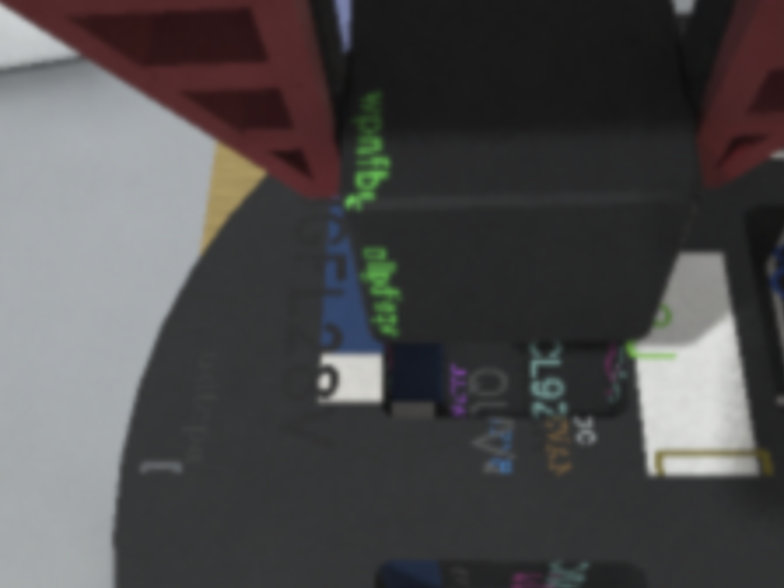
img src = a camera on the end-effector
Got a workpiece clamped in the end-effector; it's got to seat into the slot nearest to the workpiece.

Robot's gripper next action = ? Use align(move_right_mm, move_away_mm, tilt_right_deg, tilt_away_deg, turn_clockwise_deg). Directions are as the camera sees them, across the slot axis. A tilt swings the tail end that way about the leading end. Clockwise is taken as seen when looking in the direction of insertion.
align(0.0, -0.1, 0, 0, 0)
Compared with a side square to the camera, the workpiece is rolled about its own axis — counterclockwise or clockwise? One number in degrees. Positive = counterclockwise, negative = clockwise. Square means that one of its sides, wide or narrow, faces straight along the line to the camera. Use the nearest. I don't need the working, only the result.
4
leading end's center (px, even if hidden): (504, 226)
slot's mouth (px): (500, 308)
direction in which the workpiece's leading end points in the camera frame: [0.09, 0.47, 0.88]
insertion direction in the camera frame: [0.09, 0.48, 0.87]
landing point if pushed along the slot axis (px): (500, 307)
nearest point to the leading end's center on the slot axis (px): (504, 227)
